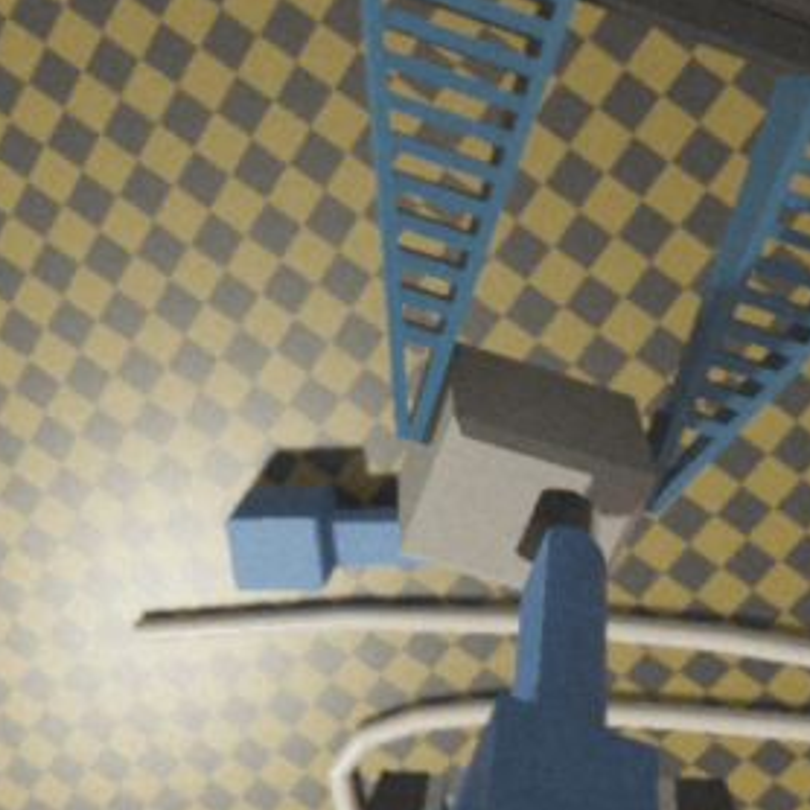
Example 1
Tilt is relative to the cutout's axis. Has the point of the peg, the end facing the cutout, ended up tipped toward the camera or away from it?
Away from it

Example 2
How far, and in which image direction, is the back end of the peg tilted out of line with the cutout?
6° to the left
